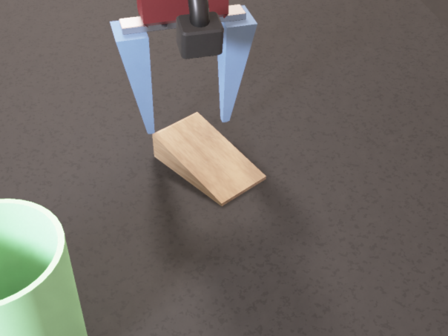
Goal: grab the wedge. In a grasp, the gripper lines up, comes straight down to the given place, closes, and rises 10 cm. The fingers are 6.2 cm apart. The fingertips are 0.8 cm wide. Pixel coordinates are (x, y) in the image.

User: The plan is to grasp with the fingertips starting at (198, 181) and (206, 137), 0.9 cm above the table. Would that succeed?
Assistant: No
